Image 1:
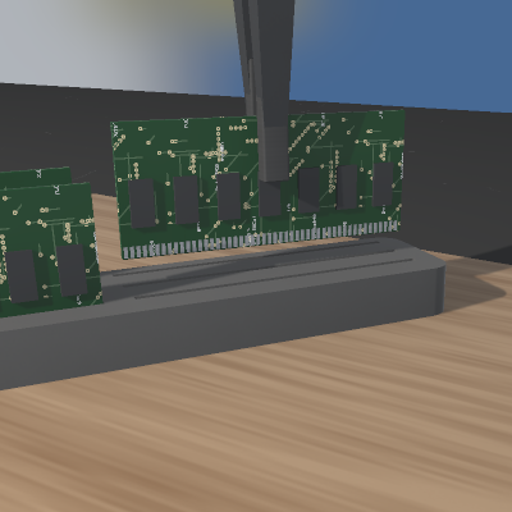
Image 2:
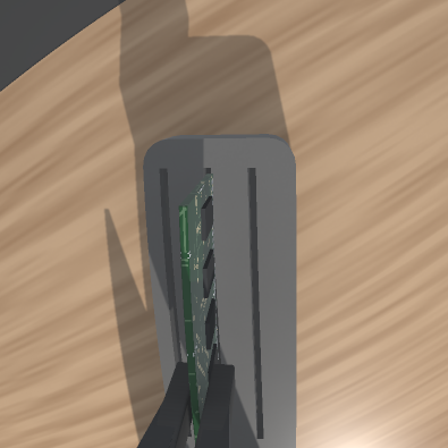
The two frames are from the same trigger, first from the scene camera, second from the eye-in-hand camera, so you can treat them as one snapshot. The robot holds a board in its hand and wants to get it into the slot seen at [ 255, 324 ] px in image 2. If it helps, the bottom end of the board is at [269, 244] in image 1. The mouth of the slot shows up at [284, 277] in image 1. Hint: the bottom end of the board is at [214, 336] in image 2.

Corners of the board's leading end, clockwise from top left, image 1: [129, 258], [391, 230], [393, 231], [131, 259]
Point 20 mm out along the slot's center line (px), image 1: [283, 217]
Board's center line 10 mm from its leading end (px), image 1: [269, 214]
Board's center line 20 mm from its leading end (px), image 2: [207, 372]
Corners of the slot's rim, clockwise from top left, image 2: [247, 174], [256, 173], [263, 435], [256, 435]
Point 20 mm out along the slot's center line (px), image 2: [254, 357]
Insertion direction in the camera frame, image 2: [-0.01, -0.03, 1.00]
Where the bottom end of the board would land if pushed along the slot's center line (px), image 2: [217, 323]
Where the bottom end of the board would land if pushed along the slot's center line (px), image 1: [270, 267]
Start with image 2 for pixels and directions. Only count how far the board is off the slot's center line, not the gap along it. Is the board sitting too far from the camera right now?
Yes
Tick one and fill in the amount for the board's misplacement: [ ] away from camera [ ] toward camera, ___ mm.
Away from camera, 1.9 mm
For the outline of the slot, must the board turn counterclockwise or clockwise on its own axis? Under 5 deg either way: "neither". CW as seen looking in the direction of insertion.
neither
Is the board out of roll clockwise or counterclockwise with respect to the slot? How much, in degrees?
1 deg clockwise
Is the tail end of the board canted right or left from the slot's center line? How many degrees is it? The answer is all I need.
1 deg right
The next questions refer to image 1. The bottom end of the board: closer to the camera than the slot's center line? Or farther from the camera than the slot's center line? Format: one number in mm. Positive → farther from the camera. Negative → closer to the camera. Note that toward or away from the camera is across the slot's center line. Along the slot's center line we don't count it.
11.1
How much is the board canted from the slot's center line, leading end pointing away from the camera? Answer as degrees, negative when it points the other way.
1
